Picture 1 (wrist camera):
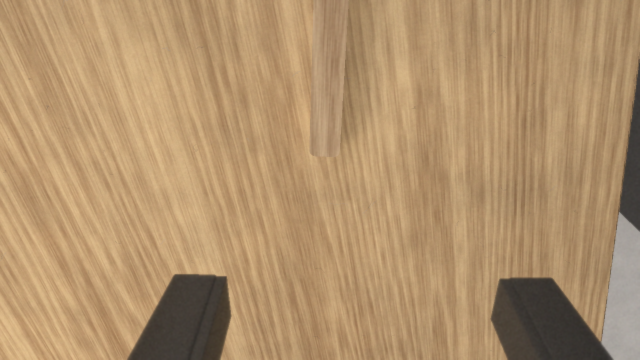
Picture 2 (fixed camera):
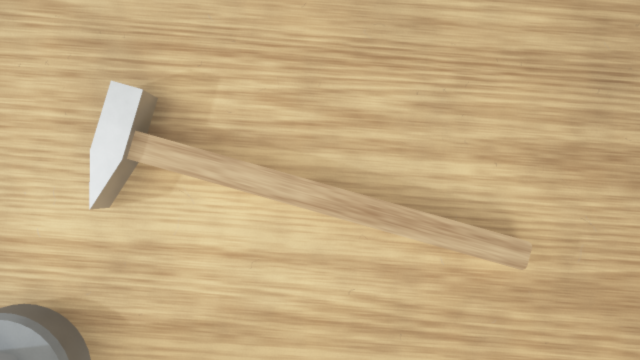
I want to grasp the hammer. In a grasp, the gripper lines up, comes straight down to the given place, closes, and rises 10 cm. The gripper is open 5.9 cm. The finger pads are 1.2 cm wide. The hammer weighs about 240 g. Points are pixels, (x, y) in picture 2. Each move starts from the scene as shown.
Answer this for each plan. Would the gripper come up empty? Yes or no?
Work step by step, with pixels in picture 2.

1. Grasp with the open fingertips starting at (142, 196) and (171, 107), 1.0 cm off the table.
Way in: clear.
The fingers overlap it by 0.5 cm from their tips.
Width at the pads: 1.7 cm
Once gripped, the pads press on it head-on.
Weight: about 240 g
Center of mass: (158, 148), 0.2 cm horizontally from the middle of where it's gripped
The pads can hold that.
Answer: No

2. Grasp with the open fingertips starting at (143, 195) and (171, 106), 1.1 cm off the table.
Way in: clear.
The fingers overlap it by 0.4 cm from their tips.
Width at the pads: 1.7 cm
Once gripped, the pads press on it head-on.
Weight: about 240 g
Center of mass: (158, 148), 0.2 cm horizontally from the middle of where it's gripped
The pads can hold that.
Answer: No
